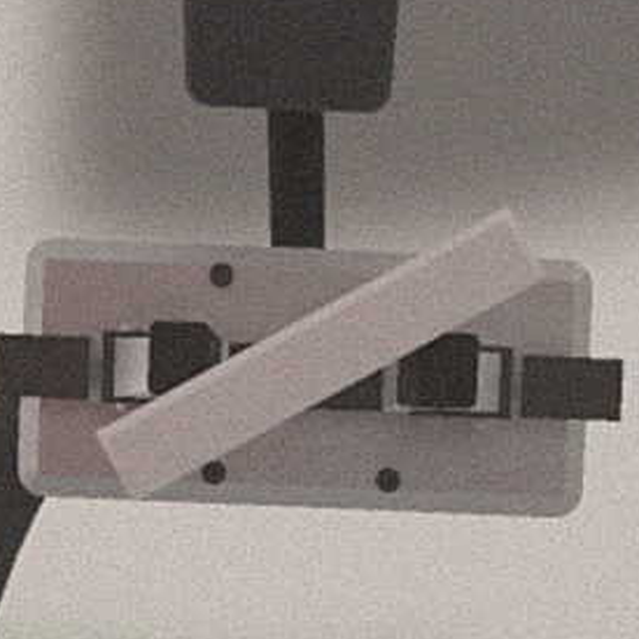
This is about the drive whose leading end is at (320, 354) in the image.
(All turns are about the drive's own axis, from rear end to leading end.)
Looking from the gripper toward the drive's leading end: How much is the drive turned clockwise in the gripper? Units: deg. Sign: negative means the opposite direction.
+31.1
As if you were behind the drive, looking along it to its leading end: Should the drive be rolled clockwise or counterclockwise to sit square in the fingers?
counterclockwise
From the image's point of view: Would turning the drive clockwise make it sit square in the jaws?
yes
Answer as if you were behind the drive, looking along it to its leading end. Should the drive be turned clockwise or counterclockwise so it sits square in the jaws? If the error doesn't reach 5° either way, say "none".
counterclockwise
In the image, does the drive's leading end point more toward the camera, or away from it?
toward
